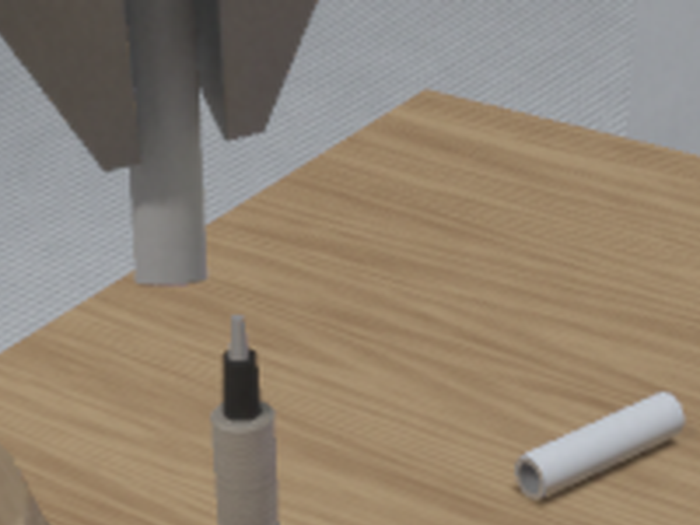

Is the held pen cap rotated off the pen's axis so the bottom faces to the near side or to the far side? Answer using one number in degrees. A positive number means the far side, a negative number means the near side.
-21
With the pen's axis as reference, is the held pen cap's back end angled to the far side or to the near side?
far side
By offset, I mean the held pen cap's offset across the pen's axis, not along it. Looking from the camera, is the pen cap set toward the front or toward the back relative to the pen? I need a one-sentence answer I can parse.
It is set toward the back.
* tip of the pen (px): (237, 317)
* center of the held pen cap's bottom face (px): (171, 281)
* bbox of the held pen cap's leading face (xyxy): [135, 276, 207, 286]
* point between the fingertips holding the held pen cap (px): (171, 128)
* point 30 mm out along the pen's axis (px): (227, 141)
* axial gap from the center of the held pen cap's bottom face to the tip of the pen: 6 mm
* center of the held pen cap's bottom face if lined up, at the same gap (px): (235, 281)
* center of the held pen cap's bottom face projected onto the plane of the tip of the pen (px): (174, 316)
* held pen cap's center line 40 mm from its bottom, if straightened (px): (152, 36)
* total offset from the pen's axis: 11 mm
